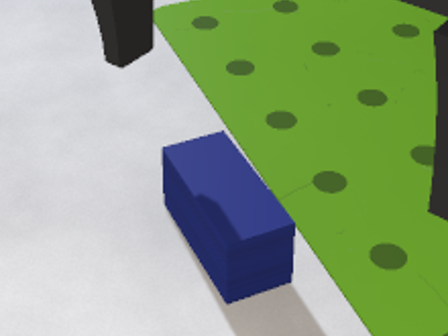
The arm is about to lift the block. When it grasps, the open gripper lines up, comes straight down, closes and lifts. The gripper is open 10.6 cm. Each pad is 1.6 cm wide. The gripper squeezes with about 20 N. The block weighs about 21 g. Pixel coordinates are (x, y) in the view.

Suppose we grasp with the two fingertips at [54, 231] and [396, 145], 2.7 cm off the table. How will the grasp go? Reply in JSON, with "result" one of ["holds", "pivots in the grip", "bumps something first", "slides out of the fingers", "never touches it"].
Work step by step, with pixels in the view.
Way in: clear.
Between the pads: nothing. They close 0.4 cm short of it.
Answer: {"result": "never touches it"}
